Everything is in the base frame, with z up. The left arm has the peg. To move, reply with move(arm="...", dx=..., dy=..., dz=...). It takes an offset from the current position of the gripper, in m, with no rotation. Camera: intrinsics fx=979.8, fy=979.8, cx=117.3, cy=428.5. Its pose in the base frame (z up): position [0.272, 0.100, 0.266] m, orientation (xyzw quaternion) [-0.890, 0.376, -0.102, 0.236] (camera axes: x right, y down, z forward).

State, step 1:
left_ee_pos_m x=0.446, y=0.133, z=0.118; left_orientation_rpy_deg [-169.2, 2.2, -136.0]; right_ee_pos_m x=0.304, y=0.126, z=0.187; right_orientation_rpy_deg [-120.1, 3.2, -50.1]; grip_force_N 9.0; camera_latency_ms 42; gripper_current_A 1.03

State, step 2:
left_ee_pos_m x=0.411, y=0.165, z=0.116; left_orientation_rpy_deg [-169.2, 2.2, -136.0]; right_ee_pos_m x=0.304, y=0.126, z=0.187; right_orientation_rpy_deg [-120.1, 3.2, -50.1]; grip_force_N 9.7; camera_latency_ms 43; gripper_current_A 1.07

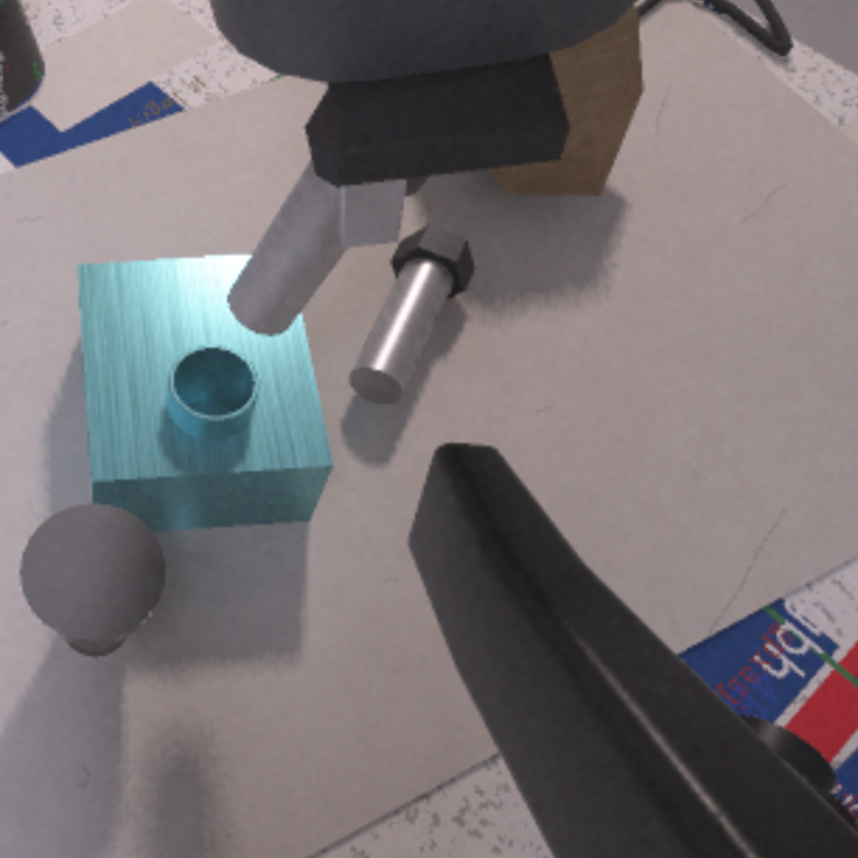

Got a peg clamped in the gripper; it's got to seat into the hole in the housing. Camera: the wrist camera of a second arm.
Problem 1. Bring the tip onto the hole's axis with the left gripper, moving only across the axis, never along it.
move(arm="left", dx=-0.007, dy=0.005, dz=0.000)

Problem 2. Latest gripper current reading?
1.07 A
